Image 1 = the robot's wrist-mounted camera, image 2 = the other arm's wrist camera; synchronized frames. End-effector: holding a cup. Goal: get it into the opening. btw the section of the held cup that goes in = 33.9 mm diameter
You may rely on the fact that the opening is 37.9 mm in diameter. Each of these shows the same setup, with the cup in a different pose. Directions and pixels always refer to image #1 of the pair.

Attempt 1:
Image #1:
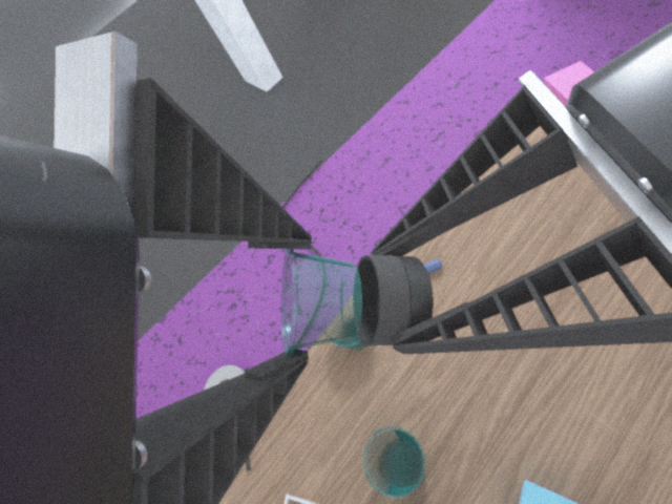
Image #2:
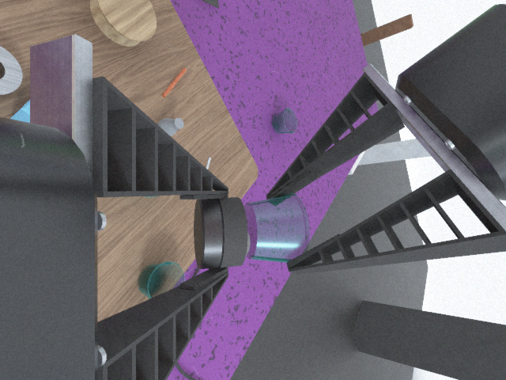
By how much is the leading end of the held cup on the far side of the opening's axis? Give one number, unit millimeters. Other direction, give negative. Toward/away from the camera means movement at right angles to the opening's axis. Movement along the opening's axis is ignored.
0.0
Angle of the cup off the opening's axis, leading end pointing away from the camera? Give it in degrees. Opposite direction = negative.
0
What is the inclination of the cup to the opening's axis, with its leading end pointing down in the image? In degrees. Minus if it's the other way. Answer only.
0
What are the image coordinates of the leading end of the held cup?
(351, 300)
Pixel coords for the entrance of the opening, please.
(365, 300)
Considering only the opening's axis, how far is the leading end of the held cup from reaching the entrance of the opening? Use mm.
6.7 mm

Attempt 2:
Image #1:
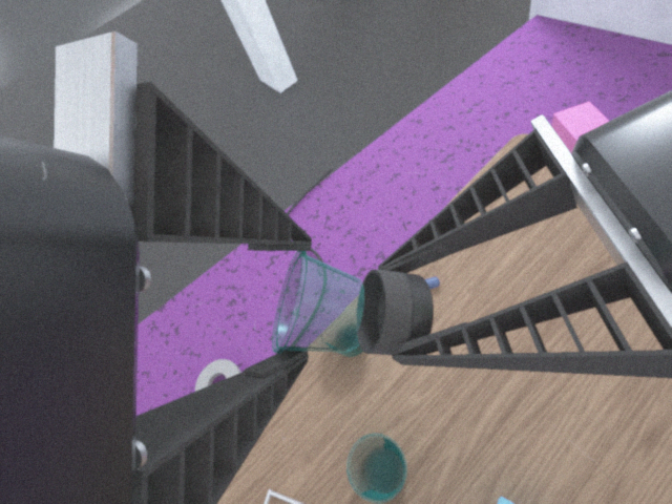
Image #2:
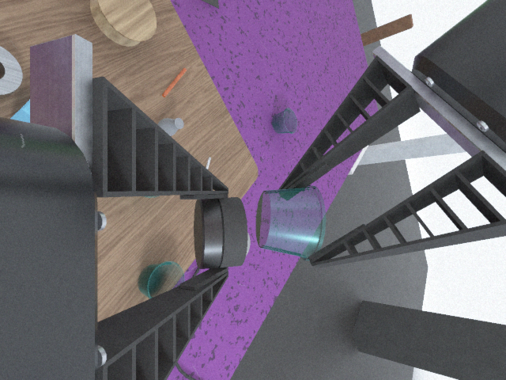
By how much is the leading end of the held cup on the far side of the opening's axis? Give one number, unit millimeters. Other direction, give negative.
-10.2
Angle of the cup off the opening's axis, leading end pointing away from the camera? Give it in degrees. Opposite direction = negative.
2
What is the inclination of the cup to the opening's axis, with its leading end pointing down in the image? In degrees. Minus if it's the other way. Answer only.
8
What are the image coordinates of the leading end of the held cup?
(349, 314)
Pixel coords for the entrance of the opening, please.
(369, 310)
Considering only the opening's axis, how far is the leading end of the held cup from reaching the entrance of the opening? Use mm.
13.3 mm

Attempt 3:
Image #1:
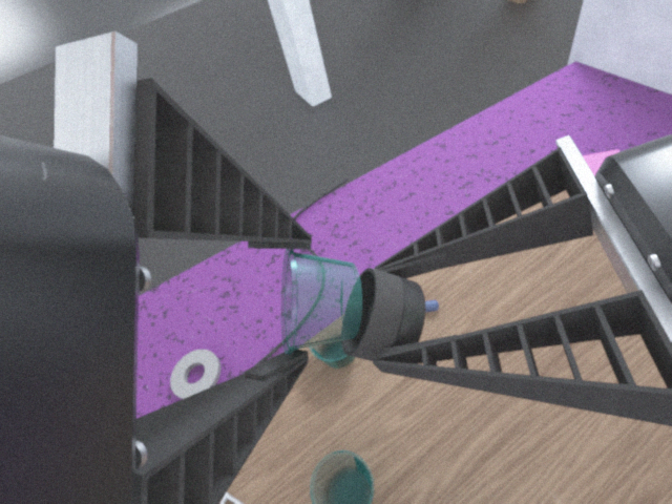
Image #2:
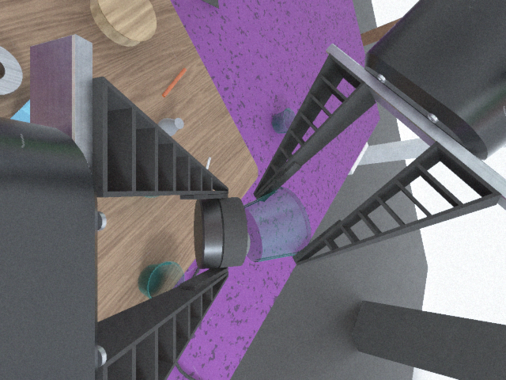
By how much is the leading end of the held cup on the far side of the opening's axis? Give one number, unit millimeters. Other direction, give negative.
-2.2
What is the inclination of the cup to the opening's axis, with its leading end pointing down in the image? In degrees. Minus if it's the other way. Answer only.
-15
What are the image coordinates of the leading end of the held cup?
(351, 300)
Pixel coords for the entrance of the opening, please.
(357, 310)
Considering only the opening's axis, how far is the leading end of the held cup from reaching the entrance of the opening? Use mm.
4.9 mm
